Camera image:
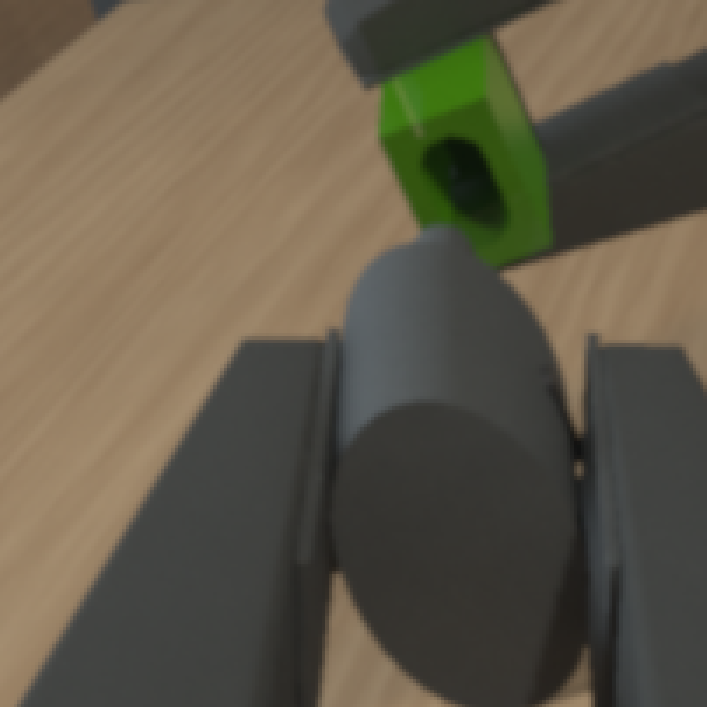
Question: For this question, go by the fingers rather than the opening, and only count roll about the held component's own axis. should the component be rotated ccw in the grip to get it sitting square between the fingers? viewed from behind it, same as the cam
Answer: no
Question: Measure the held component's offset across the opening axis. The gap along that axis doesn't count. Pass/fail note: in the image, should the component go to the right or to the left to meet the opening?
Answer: To the right
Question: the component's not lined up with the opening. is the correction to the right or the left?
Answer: to the right
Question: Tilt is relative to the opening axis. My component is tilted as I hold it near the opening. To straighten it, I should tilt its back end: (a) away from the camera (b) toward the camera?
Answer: a
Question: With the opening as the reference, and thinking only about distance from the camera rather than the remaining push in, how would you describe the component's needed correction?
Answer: Further from the camera
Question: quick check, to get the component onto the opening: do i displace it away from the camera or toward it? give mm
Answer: away from the camera, 3.2 mm
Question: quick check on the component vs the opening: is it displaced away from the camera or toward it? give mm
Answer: toward the camera, 3.2 mm
